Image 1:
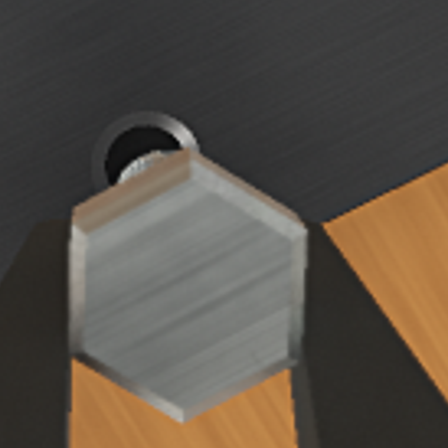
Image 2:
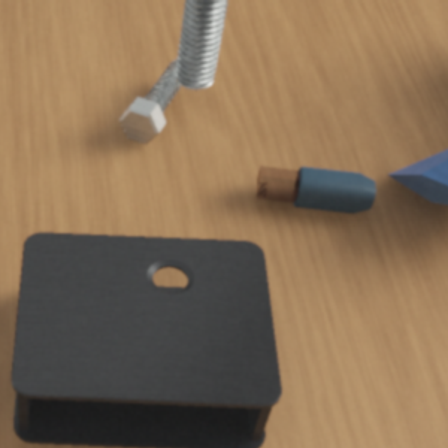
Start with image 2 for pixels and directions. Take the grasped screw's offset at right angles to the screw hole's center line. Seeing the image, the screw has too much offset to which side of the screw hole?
The left
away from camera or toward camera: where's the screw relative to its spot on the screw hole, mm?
toward camera, 5.9 mm
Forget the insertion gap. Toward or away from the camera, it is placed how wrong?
Too much toward the camera
